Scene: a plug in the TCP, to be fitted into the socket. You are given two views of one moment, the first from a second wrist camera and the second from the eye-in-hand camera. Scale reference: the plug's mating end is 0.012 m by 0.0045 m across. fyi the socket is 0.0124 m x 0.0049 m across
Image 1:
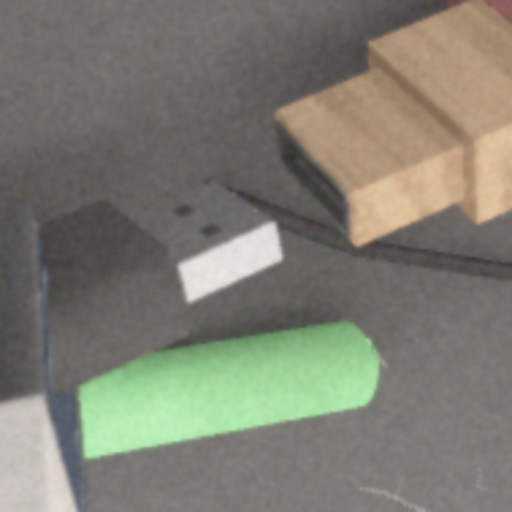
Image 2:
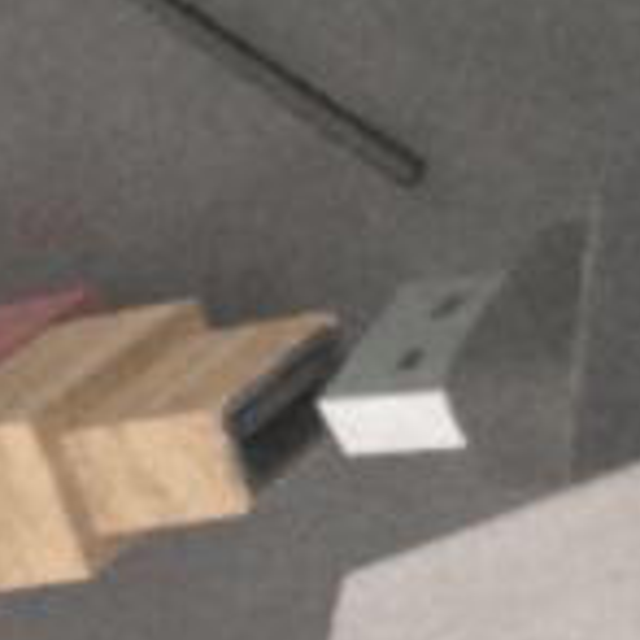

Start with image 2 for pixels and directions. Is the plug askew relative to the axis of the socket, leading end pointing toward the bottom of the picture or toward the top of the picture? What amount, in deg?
4° up
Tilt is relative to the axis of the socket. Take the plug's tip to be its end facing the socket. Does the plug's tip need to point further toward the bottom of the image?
Yes
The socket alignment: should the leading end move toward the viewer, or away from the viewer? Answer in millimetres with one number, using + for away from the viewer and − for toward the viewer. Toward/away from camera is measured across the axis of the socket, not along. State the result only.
0.5
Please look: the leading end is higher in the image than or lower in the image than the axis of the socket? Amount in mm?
1.7 mm higher
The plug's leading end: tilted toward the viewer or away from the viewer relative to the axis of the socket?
Away
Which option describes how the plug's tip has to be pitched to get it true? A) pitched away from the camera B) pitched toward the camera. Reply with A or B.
B
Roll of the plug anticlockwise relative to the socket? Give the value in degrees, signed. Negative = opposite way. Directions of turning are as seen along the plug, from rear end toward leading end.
14
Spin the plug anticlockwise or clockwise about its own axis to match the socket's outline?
Clockwise
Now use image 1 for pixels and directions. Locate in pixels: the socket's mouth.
(312,178)
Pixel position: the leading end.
(248,218)
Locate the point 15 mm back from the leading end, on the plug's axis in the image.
(120,275)
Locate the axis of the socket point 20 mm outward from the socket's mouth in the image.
(138,253)
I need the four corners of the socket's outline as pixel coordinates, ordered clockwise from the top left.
(279,127), (344,195), (346,231), (282,162)
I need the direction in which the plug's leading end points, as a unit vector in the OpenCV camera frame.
[0.89, -0.33, 0.30]
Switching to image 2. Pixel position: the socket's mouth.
(293,408)
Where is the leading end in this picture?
(375,367)
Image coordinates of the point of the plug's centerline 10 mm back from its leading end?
(497,356)
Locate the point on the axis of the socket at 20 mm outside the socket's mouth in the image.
(540,367)
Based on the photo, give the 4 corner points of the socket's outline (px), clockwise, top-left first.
(227,418), (330,333), (354,398), (253,486)
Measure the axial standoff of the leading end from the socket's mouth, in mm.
7.5
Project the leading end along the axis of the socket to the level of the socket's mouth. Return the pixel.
(285,382)
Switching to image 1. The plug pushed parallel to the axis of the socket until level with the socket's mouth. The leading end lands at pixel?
(312,190)
